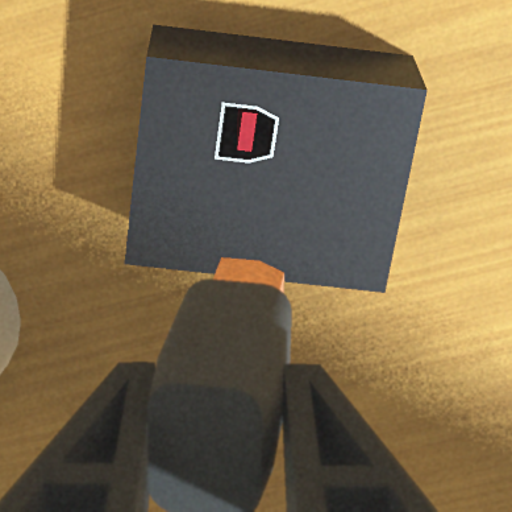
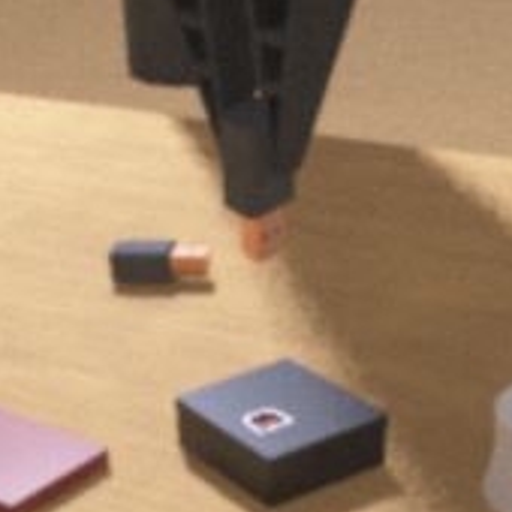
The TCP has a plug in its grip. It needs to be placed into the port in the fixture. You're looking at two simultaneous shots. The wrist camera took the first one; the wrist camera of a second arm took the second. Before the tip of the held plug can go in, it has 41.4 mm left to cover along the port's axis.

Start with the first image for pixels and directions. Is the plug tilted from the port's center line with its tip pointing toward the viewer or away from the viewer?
Away
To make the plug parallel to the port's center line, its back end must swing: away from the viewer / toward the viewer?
Away
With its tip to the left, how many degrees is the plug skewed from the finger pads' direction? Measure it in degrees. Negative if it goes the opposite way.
-9
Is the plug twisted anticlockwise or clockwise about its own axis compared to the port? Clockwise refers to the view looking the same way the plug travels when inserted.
Anticlockwise
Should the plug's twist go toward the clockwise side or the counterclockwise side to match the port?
clockwise
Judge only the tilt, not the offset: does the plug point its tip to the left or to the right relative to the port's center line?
Right
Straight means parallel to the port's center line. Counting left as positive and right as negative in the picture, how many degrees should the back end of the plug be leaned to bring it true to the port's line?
-8°
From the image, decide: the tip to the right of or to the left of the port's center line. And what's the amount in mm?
Right, 0.1 mm
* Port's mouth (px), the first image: (247,134)
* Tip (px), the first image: (252,291)
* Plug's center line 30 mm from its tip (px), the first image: (207,440)
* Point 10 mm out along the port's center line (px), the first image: (248,165)
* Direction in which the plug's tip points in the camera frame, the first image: [0.15, -0.21, 0.97]
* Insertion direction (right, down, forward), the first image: [0.00, -0.35, 0.93]
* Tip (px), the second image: (261,251)
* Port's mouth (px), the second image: (265,420)
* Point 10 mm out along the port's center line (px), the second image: (264,381)
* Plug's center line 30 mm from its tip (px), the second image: (256,120)
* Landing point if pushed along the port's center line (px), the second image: (265,419)
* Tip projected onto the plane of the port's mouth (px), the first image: (247,134)
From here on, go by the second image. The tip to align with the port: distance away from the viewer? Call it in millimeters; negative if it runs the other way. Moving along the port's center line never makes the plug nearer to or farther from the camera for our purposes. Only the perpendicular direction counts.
-0.1
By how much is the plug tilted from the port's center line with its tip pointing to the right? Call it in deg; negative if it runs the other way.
0
